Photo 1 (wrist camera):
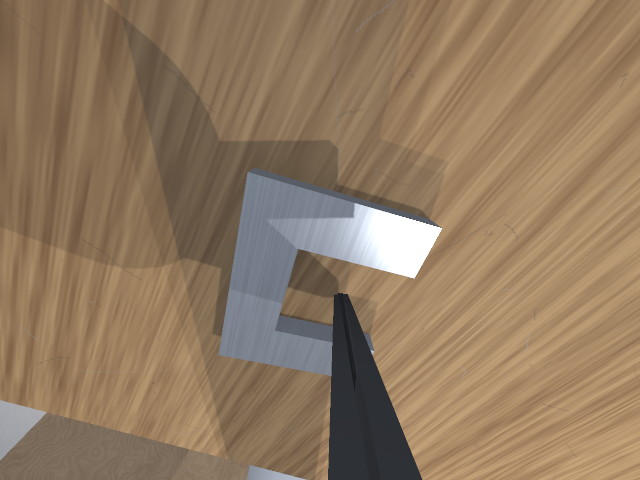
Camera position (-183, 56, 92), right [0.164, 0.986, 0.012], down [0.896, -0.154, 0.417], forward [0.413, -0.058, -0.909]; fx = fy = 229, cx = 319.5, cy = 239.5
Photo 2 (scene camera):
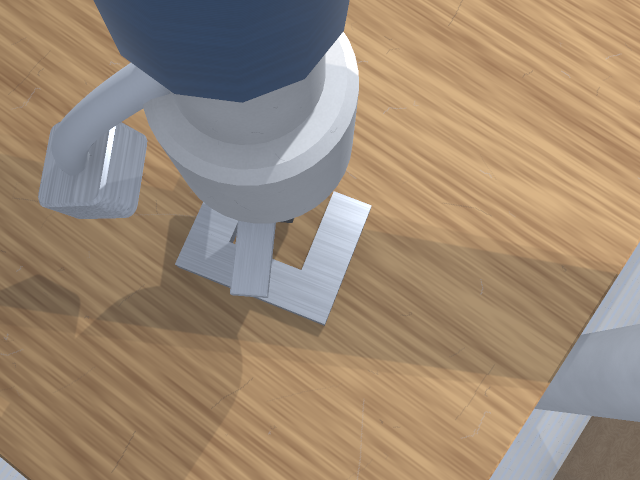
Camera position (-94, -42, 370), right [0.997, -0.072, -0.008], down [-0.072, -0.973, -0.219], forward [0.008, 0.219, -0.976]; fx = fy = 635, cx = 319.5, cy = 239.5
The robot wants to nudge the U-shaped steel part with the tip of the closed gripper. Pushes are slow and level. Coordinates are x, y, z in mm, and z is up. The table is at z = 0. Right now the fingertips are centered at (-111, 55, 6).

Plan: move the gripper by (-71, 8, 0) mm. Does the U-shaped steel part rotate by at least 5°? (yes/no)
yes

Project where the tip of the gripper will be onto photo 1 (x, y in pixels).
(335, 134)

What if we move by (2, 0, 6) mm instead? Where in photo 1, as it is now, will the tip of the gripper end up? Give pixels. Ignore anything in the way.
(342, 314)

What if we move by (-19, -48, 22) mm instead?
(208, 319)
